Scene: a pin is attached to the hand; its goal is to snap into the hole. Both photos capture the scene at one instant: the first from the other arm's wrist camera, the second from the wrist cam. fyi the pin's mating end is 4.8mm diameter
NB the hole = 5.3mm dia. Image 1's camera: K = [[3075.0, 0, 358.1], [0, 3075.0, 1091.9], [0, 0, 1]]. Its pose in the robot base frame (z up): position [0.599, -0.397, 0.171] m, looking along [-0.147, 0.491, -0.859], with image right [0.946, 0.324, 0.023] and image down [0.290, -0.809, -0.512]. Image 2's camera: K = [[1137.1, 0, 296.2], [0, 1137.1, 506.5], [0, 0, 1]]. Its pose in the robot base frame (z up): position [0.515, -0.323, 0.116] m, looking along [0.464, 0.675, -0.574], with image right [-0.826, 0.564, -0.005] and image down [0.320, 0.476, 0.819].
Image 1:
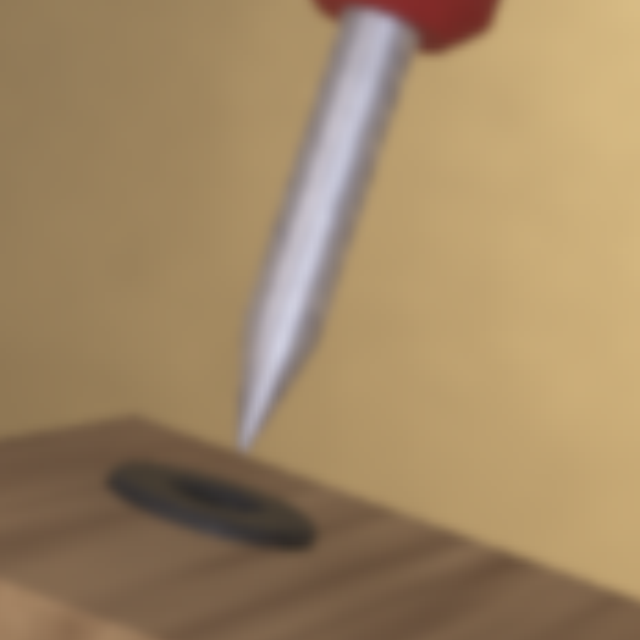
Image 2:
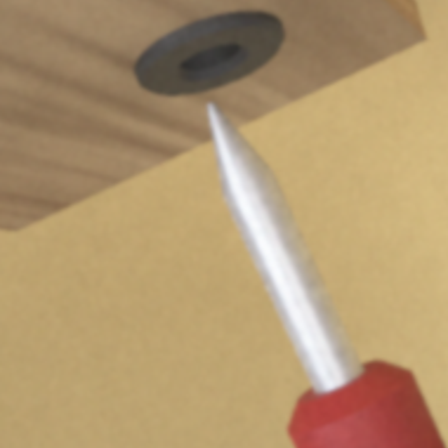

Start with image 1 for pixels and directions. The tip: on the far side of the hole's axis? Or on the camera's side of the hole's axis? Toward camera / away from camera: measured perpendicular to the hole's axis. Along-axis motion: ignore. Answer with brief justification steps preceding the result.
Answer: Image 1: tip at [241, 449], hole at [215, 495]
Image 2: tip at [210, 103], hole at [212, 63]
Let g be the gap along the axis, d the offset away from image 1's camera, and s the offset to the right in image 1
s ≈ 0.7 mm
In image 1 it looks 3.0 mm out along the axis: 0.98 g + 0.19 d = 3.0
In image 2 it looks -1.2 mm across the axis (right is positive): 0.62 d - 0.78 s = -1.2
Solving: g = 3.3 mm, d = -1.1 mm
=> Camera's side

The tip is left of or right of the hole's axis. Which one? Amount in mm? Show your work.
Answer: Tip at [241, 449], hole at [215, 495]
Gap along the axis ≈ 3.3 mm
Pushed straight in, it lands at [226, 502]
Its miss has a component of 12.3 px right
Scale that way ≈ 16.79 px/mm
Offset = 12.3 / 16.79 = 0.7 mm
=> Right, 0.7 mm

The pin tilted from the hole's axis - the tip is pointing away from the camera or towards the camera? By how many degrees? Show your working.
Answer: If it were straight, the pin would be seen about 80° from end-on
It's seen about 95° from end-on
Its tail end leans 95 - 80 = 15° away from the camera, so its tip points towards the camera
=> Towards, 15°
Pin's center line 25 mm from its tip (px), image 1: [376, 39]
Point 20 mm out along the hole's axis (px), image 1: [309, 163]
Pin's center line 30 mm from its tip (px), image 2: [359, 422]
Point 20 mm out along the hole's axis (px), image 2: [284, 291]
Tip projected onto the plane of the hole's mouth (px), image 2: [198, 66]

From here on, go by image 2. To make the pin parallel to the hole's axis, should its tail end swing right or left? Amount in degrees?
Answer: Left, 8°

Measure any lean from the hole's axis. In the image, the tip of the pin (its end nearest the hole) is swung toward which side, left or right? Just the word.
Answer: left
